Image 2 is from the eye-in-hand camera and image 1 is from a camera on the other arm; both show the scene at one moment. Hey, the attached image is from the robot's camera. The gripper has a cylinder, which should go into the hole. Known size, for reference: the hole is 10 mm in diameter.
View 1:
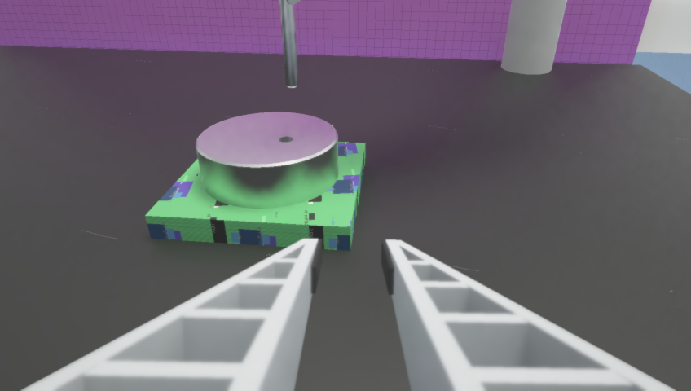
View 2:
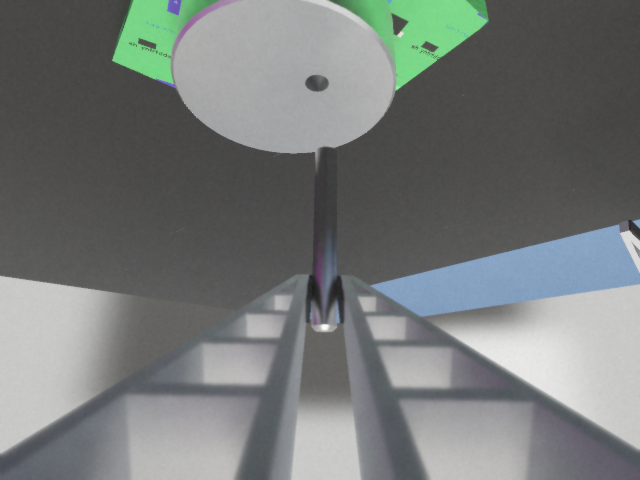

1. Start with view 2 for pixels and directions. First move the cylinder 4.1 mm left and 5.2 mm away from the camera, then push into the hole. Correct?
Yes. It's already straight, so go ahead.
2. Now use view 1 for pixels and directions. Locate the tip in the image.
[292, 86]
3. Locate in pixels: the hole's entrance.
[285, 139]
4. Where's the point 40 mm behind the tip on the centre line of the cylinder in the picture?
[287, 18]
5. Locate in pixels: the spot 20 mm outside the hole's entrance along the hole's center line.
[283, 110]
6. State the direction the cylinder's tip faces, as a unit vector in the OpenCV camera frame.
[0.01, 0.87, 0.49]
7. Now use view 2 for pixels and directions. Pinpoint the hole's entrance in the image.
[317, 83]
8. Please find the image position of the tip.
[326, 149]
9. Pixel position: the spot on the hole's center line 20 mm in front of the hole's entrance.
[316, 123]
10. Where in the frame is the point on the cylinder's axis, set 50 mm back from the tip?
[324, 279]
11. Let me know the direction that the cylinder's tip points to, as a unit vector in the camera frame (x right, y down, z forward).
[0.02, -0.94, 0.35]
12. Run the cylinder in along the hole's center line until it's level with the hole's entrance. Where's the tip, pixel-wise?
[327, 74]
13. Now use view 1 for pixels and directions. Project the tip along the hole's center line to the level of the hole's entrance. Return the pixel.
[295, 139]
